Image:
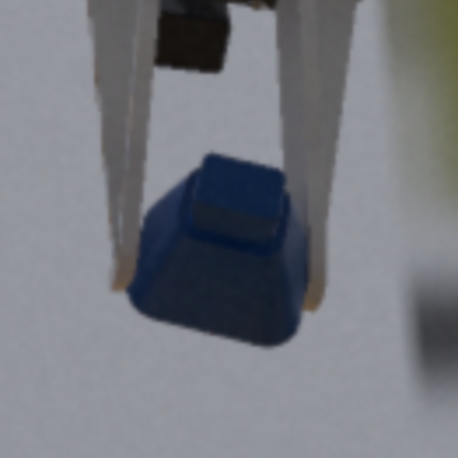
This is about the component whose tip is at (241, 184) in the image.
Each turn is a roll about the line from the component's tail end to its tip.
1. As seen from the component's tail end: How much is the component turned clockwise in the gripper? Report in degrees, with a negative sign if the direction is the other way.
-11.4
